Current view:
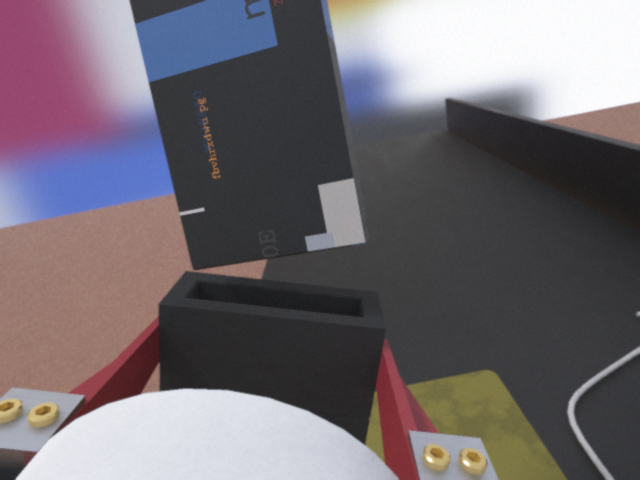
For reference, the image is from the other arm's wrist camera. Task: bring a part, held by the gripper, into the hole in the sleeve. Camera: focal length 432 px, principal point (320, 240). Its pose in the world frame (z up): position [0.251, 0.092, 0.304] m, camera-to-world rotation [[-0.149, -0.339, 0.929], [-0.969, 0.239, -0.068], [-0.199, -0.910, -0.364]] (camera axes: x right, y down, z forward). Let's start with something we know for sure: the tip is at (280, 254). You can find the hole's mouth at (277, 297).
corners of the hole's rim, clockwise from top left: (198, 280), (361, 298), (363, 316), (186, 297)
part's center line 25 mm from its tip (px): (265, 181)
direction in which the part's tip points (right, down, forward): [0.19, 0.97, 0.12]
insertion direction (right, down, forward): [-0.11, 0.94, 0.33]
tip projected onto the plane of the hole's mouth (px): (276, 301)
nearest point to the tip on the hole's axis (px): (281, 250)

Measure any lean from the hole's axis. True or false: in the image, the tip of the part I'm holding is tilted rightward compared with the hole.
True

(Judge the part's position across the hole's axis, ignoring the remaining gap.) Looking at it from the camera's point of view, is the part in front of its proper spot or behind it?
front

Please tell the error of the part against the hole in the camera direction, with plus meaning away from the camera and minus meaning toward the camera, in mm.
-3.4 mm

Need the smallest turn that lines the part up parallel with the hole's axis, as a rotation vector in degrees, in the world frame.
[15, -14, -4]

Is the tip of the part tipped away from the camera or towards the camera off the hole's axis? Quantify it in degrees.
towards, 13°

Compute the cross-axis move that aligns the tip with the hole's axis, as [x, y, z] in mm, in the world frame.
[3.3, -0.5, -0.2]

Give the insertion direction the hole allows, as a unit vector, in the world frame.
[0.00, 0.31, -0.95]

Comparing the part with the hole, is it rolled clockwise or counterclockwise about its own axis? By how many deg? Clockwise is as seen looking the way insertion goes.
clockwise, 11°
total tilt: 21°
